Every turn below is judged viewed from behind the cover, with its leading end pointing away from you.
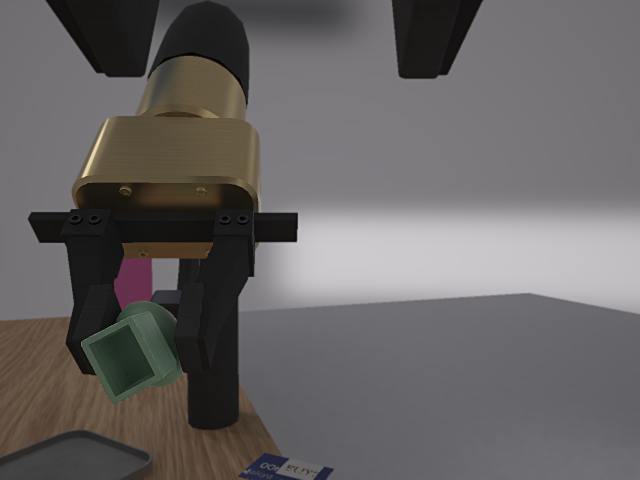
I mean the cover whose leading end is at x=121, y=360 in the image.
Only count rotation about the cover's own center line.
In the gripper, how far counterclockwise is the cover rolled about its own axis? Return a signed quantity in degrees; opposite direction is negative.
-27.3
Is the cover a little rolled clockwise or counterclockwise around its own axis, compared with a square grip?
Clockwise
